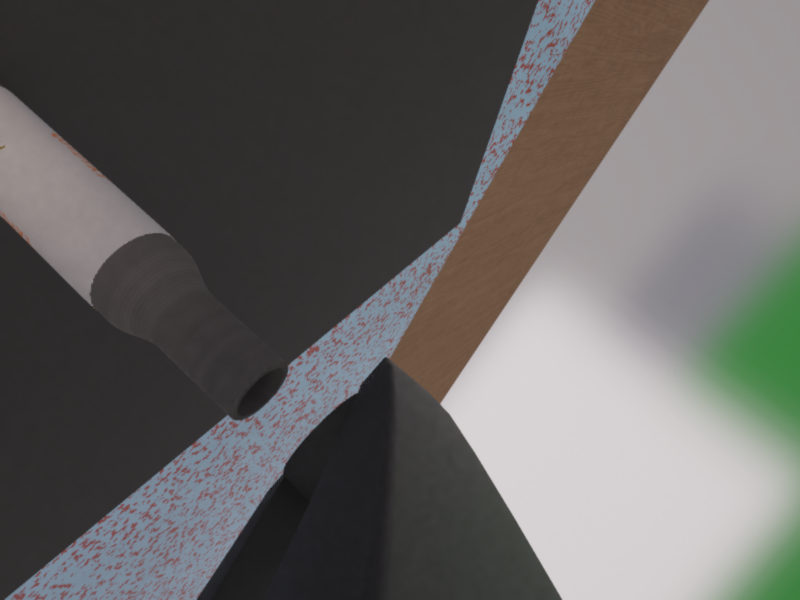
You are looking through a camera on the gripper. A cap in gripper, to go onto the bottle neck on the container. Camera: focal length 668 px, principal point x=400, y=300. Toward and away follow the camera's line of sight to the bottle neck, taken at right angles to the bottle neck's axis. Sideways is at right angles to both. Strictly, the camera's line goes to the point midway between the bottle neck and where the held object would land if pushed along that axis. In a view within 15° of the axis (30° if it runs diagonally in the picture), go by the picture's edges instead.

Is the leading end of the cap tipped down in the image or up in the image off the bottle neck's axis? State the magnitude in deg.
up, 2°

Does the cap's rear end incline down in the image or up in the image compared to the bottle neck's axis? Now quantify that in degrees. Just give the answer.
down, 2°

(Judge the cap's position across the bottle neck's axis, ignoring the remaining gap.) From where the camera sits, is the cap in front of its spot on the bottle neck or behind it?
behind

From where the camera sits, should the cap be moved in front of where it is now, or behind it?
in front

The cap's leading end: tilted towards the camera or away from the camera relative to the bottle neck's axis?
towards

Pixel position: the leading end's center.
x=323, y=432

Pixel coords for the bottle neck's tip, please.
x=261, y=392

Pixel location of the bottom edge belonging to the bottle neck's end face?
x=234, y=420

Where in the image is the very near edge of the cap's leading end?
x=316, y=425

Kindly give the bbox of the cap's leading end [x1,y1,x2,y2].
[282, 391, 363, 474]

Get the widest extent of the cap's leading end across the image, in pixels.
115 px

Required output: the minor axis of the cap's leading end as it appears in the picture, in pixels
18 px

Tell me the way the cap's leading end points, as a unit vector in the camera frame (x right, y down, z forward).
[-0.72, -0.66, 0.22]

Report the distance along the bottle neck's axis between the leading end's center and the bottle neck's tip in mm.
10.8 mm

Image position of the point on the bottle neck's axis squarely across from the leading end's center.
x=311, y=440

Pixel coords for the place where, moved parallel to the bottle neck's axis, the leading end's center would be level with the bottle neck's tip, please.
x=274, y=386

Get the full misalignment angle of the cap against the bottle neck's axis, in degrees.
5°
